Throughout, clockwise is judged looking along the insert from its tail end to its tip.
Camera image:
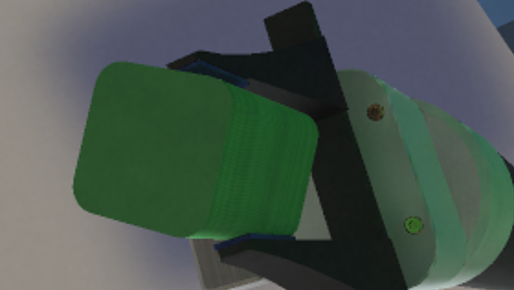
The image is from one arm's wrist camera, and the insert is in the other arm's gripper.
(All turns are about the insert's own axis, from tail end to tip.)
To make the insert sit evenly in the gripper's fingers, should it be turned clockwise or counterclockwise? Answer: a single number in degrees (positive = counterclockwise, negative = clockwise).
-31
